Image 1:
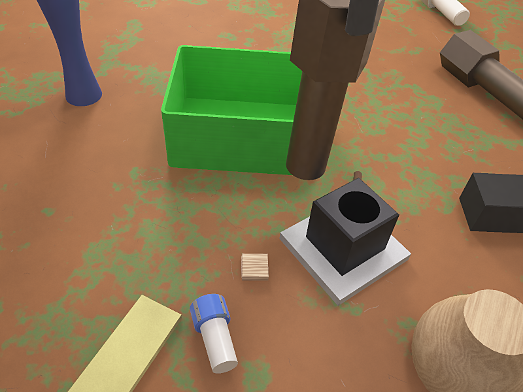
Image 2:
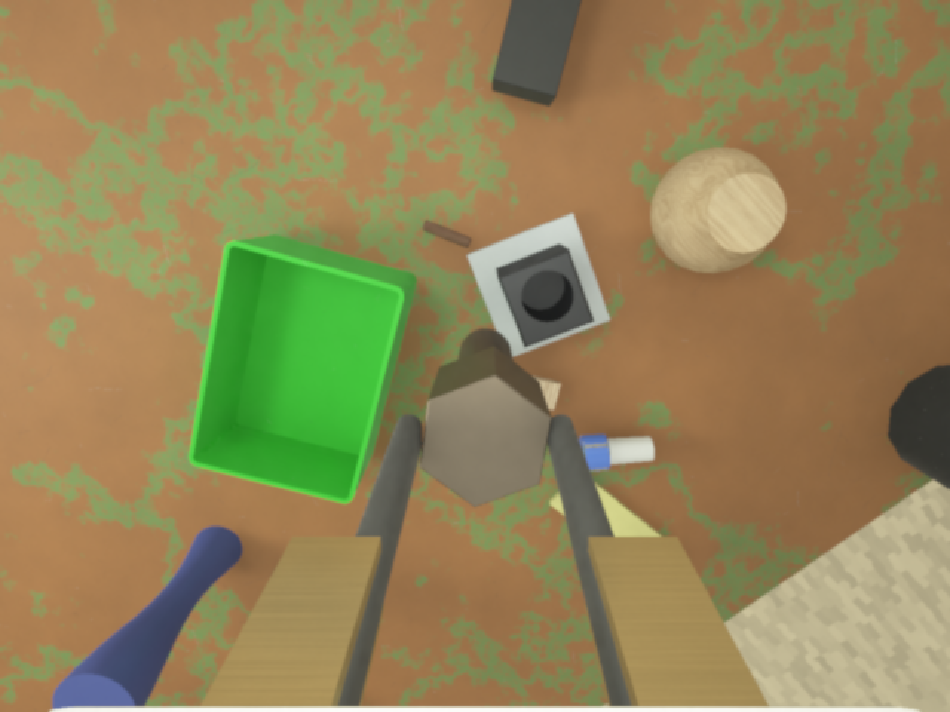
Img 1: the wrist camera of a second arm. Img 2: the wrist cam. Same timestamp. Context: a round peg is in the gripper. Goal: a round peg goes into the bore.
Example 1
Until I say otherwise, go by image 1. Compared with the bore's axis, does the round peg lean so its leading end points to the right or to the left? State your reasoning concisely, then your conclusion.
Leading end at [305, 167]
50 mm back along its center line: [317, 110]
If it were straight, that would be at [314, 110]
The difference has a component of 2.7 px to the right
At about 1.62 px/mm, that's 2.7 / 1.62 = 1.7 mm
Its back end leans asin(1.7 / 50) = 2° that way, so its leading end points to the left
So: left
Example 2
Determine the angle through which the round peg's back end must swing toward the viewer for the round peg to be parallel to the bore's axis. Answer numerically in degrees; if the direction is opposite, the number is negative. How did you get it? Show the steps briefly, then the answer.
If it were straight, the round peg would be seen about 45° from end-on
It's seen about 46° from end-on
Its back end leans 46 - 45 = 1° away from the viewer, so its leading end points toward the viewer
So: 1
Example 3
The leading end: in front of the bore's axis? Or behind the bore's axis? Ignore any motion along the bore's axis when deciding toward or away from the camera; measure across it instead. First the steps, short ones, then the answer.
Leading end at [305, 167], bore at [359, 206]
Gap along the axis ≈ 9.6 mm
Pushed straight in, it lands at [303, 177]
Its miss has a component of 16.3 px away from the viewer
Scale that way ≈ 1.05 px/mm
Offset = 16.3 / 1.05 = 15.5 mm
So: behind
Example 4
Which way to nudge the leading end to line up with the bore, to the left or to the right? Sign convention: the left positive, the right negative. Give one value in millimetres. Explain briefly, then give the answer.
Leading end at [305, 167], bore at [359, 206]
Gap along the axis ≈ 9.6 mm
Pushed straight in, it lands at [303, 177]
Its miss has a component of 60.8 px to the left
Scale that way ≈ 1.45 px/mm
Offset = 60.8 / 1.45 = 41.9 mm
So: -41.9
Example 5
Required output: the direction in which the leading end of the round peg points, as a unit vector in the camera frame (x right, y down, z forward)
[-0.09, 0.66, 0.74]
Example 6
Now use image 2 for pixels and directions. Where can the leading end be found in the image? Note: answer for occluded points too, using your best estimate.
[485, 353]
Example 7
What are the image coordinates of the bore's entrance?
[547, 296]
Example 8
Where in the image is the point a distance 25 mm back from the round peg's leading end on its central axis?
[485, 364]
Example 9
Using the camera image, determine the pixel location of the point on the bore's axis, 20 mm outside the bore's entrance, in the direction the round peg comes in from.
[551, 303]
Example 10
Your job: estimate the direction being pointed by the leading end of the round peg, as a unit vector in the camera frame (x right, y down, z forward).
[0.00, -0.21, 0.98]
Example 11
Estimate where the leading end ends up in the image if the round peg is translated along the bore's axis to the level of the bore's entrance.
[485, 348]
